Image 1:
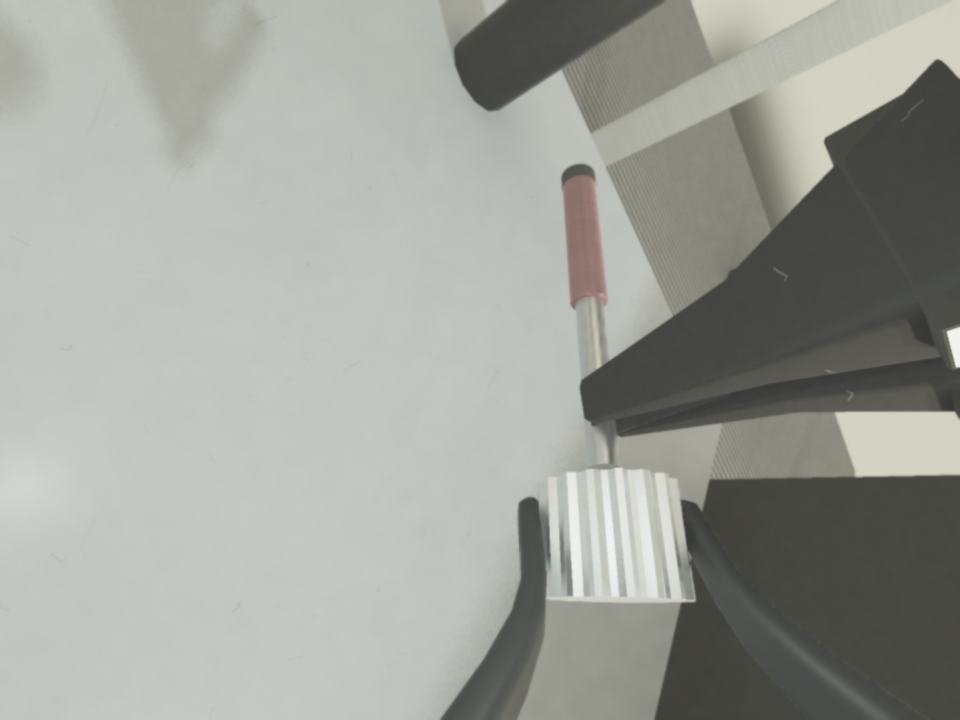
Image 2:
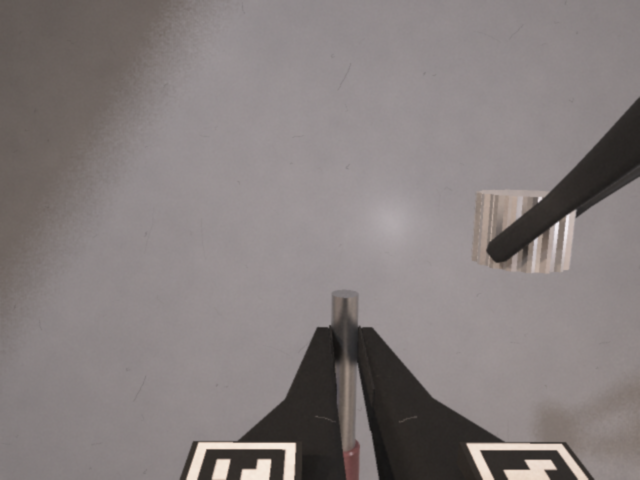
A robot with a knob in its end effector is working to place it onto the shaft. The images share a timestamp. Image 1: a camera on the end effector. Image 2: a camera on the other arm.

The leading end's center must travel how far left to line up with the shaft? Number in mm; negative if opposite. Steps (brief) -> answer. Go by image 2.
Leading end at (518, 262), shaft at (345, 293)
Gap along the axis ≈ 16.0 mm
Pushed straight on, it lands at (513, 321)
Its miss has a component of 168.1 px right
Scale that way ≈ 3.57 px/mm
Offset = 168.1 / 3.57 = 47.1 mm
Final answer: 47.1

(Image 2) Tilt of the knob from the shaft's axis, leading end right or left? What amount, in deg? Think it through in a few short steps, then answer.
Leading end at (518, 262)
10 mm back along its center line: (522, 223)
If it were straight, that would be at (522, 223)
The difference has a component of 0.1 px right
At about 4.26 px/mm, that's 0.1 / 4.26 = 0.0 mm
Its tail end leans asin(0.0 / 10) = 0° that way
Final answer: 0 degrees

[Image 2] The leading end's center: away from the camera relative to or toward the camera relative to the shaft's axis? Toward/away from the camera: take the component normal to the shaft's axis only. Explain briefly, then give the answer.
Image 2: leading end at (518, 262), shaft at (345, 293)
Image 1: leading end at (605, 486), shaft at (603, 468)
Let g be the gap along the axis, d the offset away from image 2's camera, and s the offset to the right in image 2
s ≈ 47.1 mm
In image 2 it looks 9.2 mm out along the axis: 0.96 g + 0.29 d - 0.05 s = 9.2
In image 1 it looks 0.1 mm across the axis (right is positive): -0.96 d - 0.27 s = 0.1
Solving: g = 16.1 mm, d = -13.4 mm
Final answer: Toward

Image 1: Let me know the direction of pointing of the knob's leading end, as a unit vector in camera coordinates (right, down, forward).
[0.02, -0.89, 0.45]

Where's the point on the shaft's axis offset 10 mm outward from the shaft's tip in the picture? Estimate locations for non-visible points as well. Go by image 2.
(345, 262)

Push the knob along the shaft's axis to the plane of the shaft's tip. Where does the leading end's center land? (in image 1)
(598, 399)
